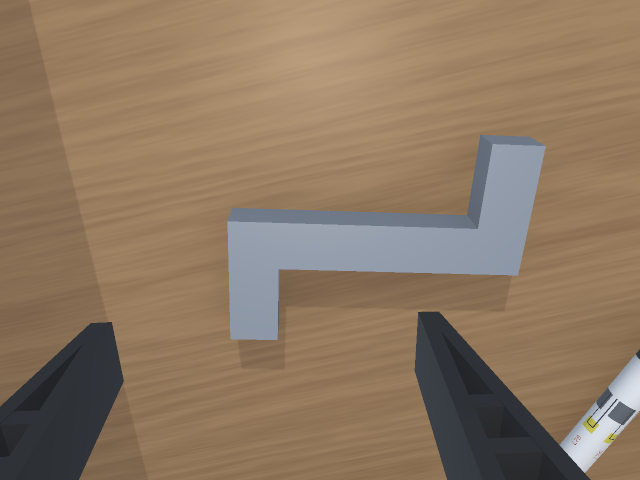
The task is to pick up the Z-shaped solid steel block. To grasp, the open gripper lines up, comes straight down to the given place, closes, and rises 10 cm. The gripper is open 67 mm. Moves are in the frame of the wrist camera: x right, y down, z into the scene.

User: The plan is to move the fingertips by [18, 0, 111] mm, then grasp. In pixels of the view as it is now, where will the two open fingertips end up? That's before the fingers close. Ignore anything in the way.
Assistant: [256, 298] and [412, 293]

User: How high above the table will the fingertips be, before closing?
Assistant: 4 mm

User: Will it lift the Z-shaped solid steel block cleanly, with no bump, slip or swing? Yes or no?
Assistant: No

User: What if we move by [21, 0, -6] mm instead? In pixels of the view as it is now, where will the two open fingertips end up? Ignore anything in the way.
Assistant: [204, 358] and [518, 347]

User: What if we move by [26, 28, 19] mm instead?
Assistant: [245, 446] and [503, 436]

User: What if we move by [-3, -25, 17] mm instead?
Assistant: [129, 242] and [392, 234]

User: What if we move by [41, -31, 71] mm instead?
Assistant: [308, 223] and [496, 217]
